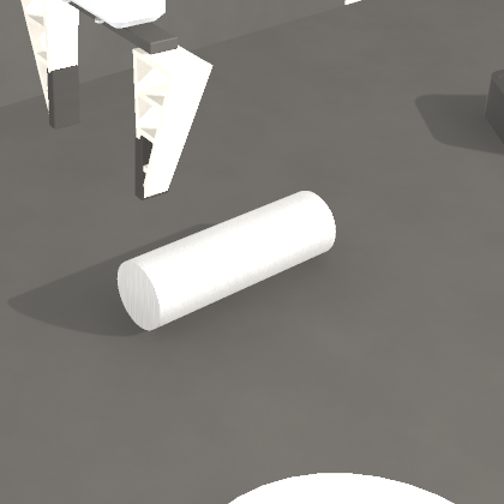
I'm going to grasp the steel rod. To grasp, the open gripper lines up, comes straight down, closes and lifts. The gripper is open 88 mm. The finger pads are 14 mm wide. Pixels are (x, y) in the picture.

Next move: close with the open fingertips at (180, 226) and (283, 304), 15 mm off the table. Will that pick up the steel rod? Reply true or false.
true
